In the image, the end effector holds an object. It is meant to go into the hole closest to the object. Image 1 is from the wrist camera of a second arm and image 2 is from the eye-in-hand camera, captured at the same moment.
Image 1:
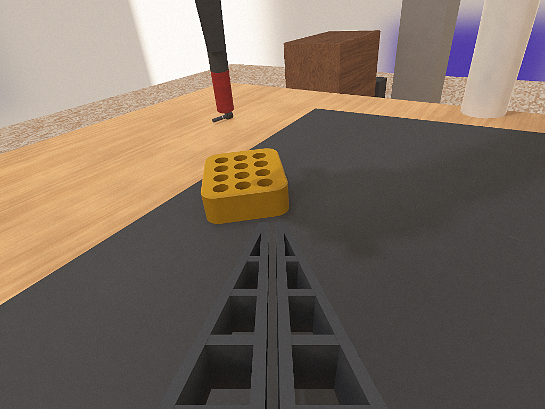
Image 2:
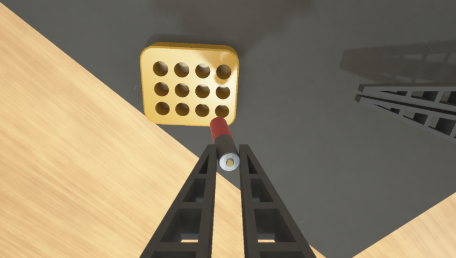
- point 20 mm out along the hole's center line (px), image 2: [222, 100]
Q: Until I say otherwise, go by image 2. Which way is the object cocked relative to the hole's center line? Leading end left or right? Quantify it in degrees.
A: left, 9 degrees
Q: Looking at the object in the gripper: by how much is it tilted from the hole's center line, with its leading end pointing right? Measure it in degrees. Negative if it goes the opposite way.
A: -9
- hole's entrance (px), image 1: [242, 185]
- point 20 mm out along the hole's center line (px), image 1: [239, 159]
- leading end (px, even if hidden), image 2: [218, 124]
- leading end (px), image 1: [225, 110]
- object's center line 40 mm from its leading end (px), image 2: [228, 157]
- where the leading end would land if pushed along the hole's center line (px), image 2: [220, 96]
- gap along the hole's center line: 53.5 mm
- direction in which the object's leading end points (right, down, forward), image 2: [-0.15, -0.41, 0.90]
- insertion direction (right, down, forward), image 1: [0.08, 0.84, 0.54]
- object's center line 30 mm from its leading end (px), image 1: [218, 59]
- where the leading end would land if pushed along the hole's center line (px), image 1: [237, 184]
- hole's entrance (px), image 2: [222, 92]
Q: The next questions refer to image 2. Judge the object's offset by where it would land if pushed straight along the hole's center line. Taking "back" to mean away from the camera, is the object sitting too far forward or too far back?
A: too far back
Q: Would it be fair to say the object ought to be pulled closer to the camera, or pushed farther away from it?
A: pulled
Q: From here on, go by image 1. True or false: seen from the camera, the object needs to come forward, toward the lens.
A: True
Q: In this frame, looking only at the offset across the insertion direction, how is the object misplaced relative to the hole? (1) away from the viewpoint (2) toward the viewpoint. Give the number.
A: 1
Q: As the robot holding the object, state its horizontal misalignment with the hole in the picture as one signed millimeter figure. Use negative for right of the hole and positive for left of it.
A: +3.7 mm
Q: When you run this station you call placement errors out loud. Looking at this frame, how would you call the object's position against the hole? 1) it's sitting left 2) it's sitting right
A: 1
